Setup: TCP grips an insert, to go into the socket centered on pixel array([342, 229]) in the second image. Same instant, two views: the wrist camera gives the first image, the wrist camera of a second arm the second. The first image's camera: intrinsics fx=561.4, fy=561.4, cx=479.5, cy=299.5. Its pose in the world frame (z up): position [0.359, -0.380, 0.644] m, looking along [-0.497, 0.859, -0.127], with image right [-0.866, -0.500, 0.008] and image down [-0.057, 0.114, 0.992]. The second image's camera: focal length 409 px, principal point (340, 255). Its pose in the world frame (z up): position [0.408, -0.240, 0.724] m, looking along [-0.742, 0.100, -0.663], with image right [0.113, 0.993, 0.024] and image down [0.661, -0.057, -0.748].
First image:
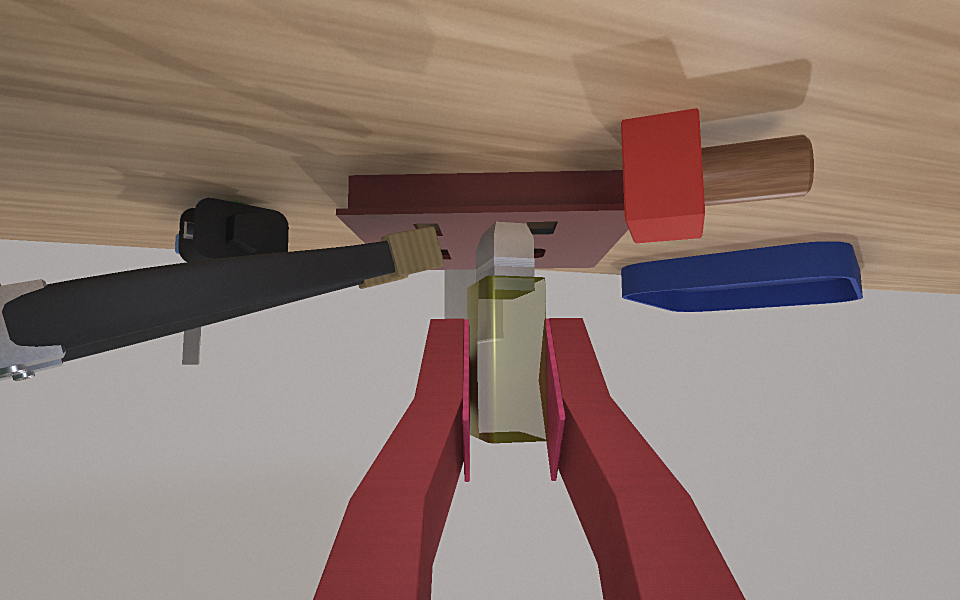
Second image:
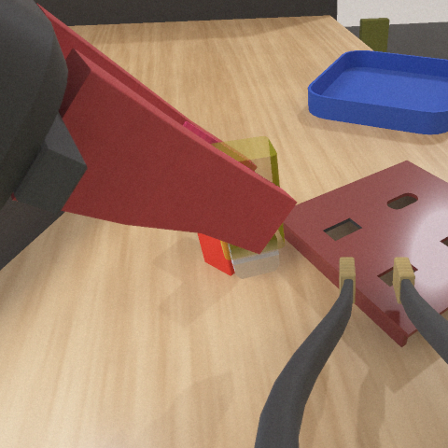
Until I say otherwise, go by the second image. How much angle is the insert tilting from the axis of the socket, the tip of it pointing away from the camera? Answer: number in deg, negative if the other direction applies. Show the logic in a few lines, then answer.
If it were straight, the insert would be seen about 47° from end-on
It's seen about 47° from end-on
Its tail end leans 47 - 47 = 0°
So: 0
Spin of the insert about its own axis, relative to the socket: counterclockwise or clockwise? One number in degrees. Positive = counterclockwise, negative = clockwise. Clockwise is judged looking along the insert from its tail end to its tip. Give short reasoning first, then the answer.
Across its tip, its midline runs from (239, 272) to (272, 264)
Matched to the socket, that would run from (241, 275) to (270, 262)
So it's rolled about 17° clockwise
So: -17
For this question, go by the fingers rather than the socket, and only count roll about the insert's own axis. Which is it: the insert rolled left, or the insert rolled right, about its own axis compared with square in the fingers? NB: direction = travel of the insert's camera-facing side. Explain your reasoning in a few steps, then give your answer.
Across its tip, its midline runs from (239, 272) to (272, 264)
Square in the fingers, that would run from (241, 275) to (271, 262)
So it's rolled about 14° left
So: Left
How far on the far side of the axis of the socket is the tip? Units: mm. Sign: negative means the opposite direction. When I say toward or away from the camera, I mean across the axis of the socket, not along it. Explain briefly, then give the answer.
The second image: tip at (256, 268), socket at (342, 229)
The first image: tip at (503, 229), socket at (540, 228)
Let g be the gap along the axis, d the offset away from the second image's camera, and s the offset to the right in the second image
s ≈ -40.7 mm
In the second image it looks -17.6 mm out along the axis: 0.79 g + 0.61 d + 0.07 s = -17.6
In the first image it looks -9.8 mm across the axis (right is positive): 0.79 d - 0.61 s = -9.8
Solving: g = 15.2 mm, d = -43.8 mm
So: -43.8
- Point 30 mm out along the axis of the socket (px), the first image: (542, 309)
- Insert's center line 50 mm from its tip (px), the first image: (505, 422)
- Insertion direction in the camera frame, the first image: [-0.01, -0.99, 0.13]
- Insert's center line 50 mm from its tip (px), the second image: (239, 159)
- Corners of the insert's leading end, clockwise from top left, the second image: (237, 266), (270, 258), (275, 271), (241, 279)
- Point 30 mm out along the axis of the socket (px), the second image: (344, 179)
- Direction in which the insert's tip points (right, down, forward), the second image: [-0.02, 0.75, 0.66]
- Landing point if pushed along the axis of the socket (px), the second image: (260, 293)
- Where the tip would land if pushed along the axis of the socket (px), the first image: (502, 174)
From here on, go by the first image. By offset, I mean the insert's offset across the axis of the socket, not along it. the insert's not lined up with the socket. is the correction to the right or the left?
to the right
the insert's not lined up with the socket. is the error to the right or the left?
to the left
